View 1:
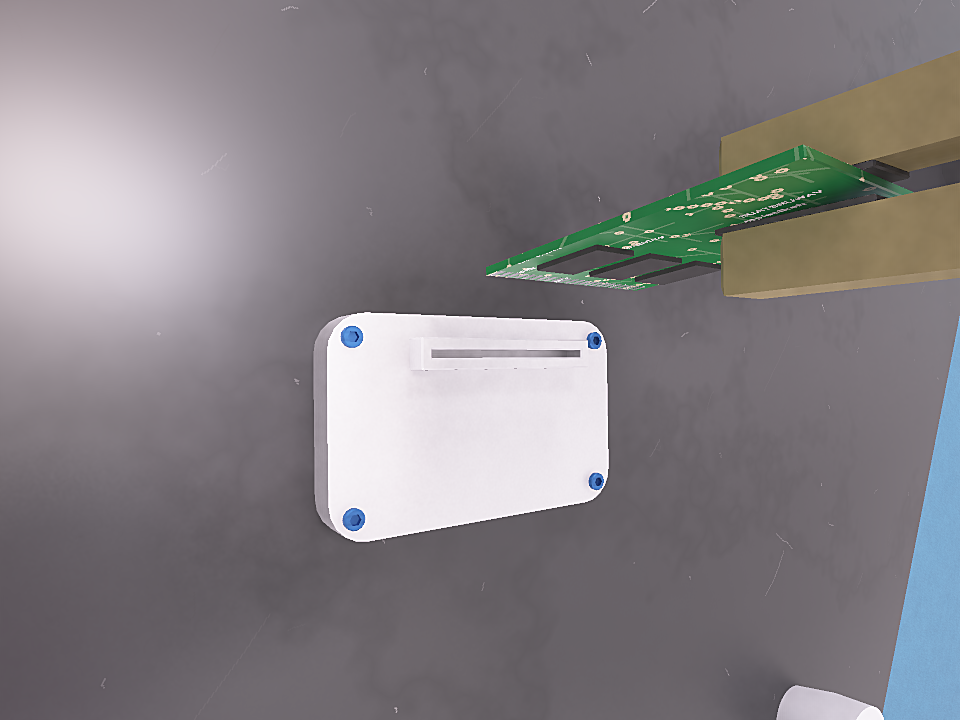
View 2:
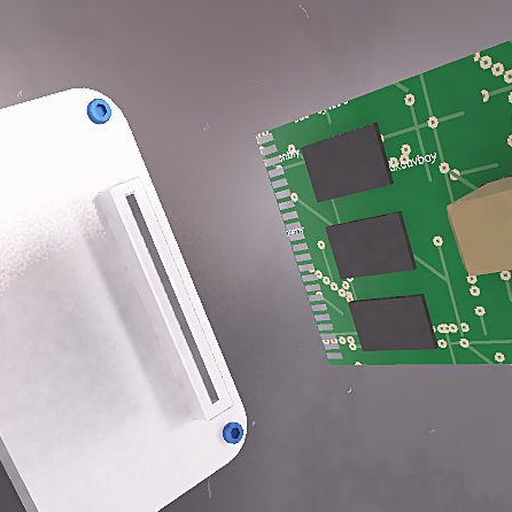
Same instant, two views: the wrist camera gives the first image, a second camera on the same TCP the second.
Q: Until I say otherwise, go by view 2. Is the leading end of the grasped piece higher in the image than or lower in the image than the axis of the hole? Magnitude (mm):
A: 4.3 mm higher
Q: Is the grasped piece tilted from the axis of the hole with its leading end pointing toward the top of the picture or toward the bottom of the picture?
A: up
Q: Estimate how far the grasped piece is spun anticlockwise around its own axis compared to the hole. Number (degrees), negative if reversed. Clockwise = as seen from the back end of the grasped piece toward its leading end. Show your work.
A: Across its leading end, its midline runs from (258, 136) to (330, 361)
Matched to the hole, that would run from (258, 136) to (330, 361)
So it's rolled about 0°
Answer: 0
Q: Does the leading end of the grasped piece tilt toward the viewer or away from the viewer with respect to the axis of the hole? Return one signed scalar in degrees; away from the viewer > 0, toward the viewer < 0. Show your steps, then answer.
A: If it were straight, the grasped piece would be seen about 41° from end-on
It's seen about 47° from end-on
Its back end leans 47 - 41 = 6° away from the viewer, so its leading end points toward the viewer
Answer: -6
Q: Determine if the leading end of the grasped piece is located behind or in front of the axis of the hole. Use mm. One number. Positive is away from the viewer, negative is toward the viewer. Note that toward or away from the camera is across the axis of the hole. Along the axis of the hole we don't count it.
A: 14.8
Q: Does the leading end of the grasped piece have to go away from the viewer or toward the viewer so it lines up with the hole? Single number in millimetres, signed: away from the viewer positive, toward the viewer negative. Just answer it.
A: -14.8
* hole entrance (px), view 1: (513, 353)
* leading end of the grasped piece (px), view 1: (568, 280)
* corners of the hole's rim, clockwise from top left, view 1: (432, 349), (581, 349), (581, 357), (432, 357)
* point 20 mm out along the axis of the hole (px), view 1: (567, 351)
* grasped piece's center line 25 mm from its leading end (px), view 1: (664, 251)
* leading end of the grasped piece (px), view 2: (296, 254)
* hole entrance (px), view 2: (175, 302)
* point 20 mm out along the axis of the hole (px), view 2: (232, 291)
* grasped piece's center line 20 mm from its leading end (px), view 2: (385, 239)
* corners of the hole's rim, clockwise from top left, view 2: (126, 195), (134, 192), (220, 399), (213, 404)
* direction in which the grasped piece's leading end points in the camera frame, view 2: [-0.64, 0.00, 0.77]
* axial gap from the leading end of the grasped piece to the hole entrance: 21.6 mm
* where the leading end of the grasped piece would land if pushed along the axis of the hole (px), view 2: (230, 269)
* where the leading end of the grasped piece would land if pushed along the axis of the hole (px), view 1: (509, 291)
